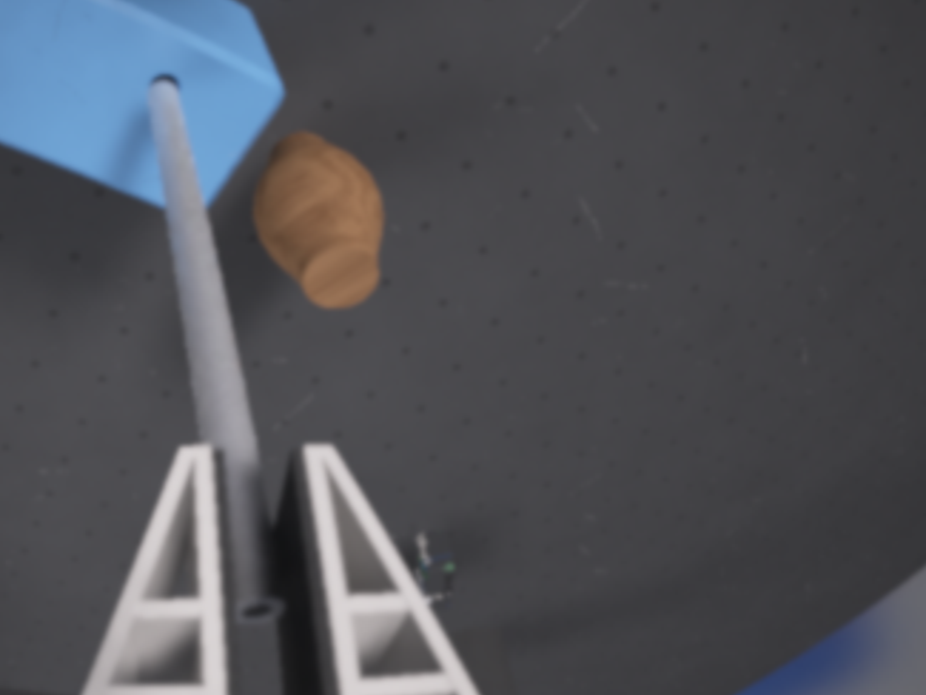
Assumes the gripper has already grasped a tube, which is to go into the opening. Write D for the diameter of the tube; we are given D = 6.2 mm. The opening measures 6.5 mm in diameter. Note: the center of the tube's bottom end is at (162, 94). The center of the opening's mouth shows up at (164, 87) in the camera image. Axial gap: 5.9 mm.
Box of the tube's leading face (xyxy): [147, 81, 177, 107]
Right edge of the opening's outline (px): (180, 85)
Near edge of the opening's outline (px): (163, 73)
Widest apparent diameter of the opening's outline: 31 px
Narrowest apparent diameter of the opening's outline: 27 px
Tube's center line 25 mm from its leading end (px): (174, 153)
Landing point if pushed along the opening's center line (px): (161, 83)
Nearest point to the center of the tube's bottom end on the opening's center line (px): (166, 98)
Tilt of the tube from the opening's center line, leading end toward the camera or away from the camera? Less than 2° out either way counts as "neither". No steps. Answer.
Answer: neither
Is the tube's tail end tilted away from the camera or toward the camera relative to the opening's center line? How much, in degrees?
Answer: 1.0° away
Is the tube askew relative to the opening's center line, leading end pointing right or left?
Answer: Left
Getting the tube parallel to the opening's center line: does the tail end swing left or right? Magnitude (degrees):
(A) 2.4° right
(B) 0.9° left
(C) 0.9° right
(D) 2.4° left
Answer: D
